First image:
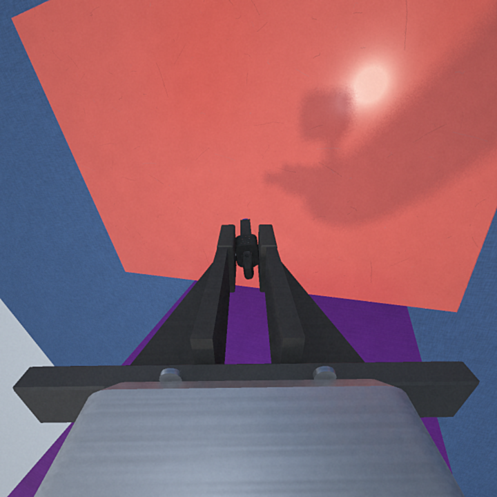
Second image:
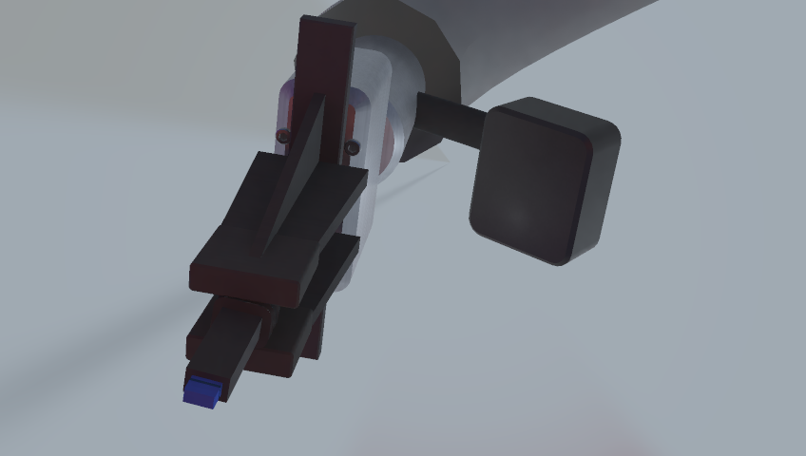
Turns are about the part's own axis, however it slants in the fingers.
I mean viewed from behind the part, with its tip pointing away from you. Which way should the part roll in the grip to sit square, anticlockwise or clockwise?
Clockwise
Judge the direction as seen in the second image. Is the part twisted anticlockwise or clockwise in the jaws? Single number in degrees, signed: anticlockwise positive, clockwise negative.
-5
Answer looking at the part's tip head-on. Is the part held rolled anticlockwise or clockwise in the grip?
Clockwise
